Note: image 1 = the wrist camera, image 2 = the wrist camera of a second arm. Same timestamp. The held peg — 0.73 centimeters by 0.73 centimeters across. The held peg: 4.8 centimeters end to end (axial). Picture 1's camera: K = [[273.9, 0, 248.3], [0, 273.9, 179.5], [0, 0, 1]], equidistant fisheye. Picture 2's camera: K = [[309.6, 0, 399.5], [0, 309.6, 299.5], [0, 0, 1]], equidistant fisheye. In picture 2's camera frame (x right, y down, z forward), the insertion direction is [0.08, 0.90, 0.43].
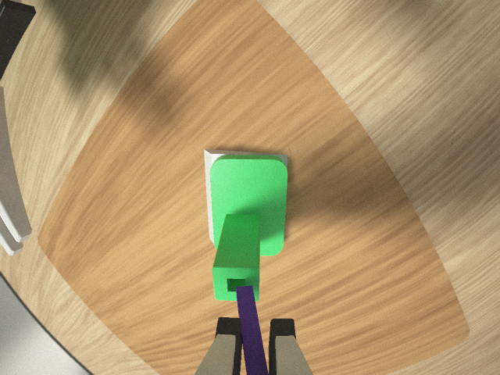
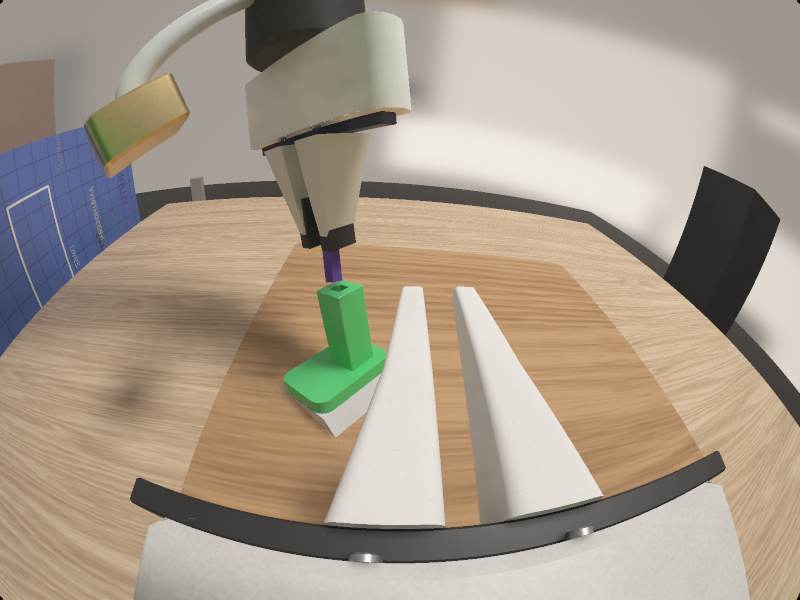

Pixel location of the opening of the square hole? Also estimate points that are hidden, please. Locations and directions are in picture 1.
[236, 285]
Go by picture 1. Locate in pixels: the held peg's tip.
[244, 290]
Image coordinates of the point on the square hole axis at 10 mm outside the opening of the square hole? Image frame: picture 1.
[234, 300]
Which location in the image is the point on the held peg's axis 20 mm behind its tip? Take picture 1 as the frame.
[250, 329]
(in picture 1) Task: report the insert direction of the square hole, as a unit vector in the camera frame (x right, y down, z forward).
[0.04, -0.34, 0.94]
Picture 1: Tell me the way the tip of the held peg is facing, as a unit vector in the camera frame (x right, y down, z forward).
[-0.13, -0.52, 0.85]
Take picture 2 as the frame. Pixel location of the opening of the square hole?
[339, 287]
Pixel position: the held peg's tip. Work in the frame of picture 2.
[334, 281]
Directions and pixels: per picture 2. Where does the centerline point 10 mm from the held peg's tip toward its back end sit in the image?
[332, 264]
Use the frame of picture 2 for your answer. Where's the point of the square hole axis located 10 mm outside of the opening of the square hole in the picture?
[336, 272]
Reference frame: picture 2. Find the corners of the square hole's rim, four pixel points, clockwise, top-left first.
[330, 289], [340, 284], [348, 286], [338, 291]
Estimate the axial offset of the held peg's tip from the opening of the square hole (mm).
3.6
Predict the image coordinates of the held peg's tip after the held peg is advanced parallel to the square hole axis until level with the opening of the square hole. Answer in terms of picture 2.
[335, 286]
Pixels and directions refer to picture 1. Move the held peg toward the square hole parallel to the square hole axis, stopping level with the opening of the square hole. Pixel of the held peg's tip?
[244, 285]
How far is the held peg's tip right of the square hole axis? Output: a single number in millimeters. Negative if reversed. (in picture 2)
-2.5
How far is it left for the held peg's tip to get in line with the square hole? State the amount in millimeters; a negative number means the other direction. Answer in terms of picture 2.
-2.5
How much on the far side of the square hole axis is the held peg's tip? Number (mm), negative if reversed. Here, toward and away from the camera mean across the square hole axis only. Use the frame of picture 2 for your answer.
2.9
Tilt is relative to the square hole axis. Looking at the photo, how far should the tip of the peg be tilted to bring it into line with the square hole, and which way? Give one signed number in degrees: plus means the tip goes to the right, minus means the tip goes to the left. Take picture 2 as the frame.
3°
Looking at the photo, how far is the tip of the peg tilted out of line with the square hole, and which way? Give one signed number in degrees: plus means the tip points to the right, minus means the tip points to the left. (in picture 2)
-3°
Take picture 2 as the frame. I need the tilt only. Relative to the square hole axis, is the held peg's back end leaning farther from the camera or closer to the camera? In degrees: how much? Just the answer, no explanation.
15 deg farther
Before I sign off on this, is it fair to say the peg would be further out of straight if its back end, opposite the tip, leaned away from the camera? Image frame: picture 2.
Yes
